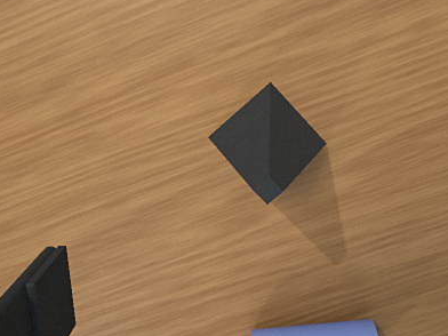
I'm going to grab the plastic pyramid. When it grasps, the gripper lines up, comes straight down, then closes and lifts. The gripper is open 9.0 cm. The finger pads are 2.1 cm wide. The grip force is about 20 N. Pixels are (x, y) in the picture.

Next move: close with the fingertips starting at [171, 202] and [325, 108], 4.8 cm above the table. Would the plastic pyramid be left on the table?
No.
